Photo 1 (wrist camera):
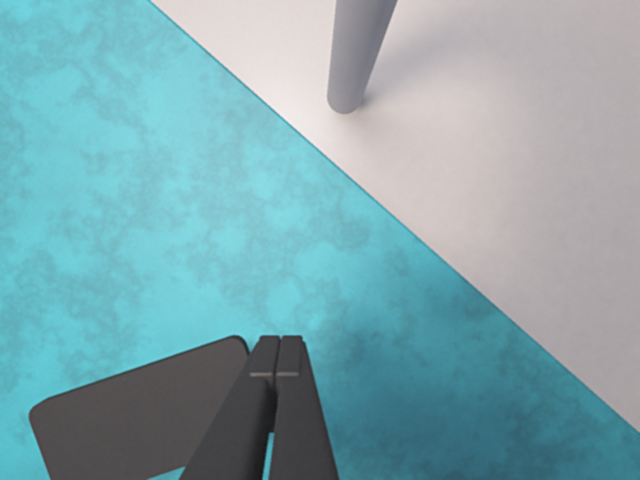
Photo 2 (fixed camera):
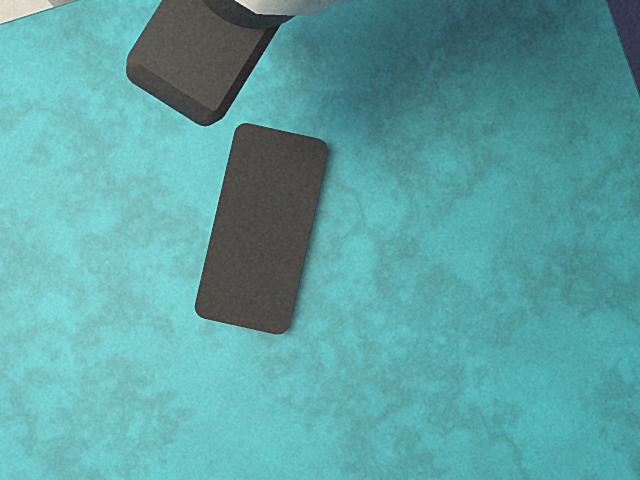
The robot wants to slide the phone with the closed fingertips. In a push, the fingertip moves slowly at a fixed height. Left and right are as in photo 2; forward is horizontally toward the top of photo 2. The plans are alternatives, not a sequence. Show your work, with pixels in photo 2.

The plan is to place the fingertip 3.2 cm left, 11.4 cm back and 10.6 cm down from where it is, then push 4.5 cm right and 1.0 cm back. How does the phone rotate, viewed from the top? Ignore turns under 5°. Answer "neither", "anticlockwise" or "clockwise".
Center of mass: [262, 228]
Path: [190, 223] to [253, 237]
Looking along the push, its line passes 0.7 cm right of the center of mass.
Pushing on the right turns it counterclockwise.
Answer: anticlockwise

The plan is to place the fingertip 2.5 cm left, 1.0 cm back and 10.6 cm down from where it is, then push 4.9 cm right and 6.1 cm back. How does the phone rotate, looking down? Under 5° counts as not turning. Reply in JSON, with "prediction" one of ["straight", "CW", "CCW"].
Center of mass: [262, 228]
Path: [202, 77] to [270, 162]
Looking along the push, its line passes 3.3 cm left of the center of mass.
Pushing on the left turns it clockwise.
Answer: {"prediction": "CW"}

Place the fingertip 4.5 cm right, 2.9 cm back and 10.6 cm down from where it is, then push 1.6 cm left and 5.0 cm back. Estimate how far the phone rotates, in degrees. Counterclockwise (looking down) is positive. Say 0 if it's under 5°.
Center of mass: [262, 228]
Path: [300, 104] to [277, 174]
Looking along the push, its line passes 0.1 cm right of the center of mass.
That leaves almost no lever to turn it.
Answer: 0
